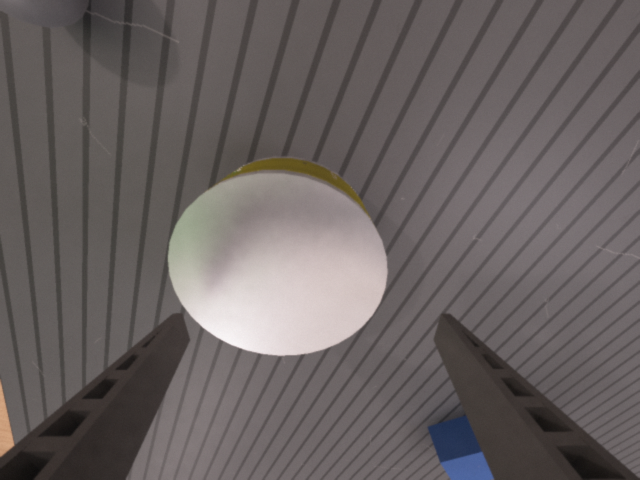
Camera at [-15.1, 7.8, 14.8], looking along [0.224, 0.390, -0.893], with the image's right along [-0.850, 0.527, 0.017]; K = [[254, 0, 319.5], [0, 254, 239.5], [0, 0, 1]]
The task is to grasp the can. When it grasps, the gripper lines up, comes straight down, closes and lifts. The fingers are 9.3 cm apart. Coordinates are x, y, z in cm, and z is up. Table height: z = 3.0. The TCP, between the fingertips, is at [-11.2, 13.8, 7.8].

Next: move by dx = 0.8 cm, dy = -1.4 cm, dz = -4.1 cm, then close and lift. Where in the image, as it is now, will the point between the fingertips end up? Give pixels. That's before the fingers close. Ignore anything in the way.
[285, 254]

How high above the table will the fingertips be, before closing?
0.7 cm

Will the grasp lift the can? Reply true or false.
true

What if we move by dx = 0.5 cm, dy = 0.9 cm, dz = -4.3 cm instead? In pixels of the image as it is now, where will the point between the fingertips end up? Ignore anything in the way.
[315, 280]

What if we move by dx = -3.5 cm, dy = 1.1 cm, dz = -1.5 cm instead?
[399, 283]

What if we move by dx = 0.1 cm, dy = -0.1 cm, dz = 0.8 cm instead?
[310, 344]

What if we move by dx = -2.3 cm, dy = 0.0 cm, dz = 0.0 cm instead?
[368, 301]
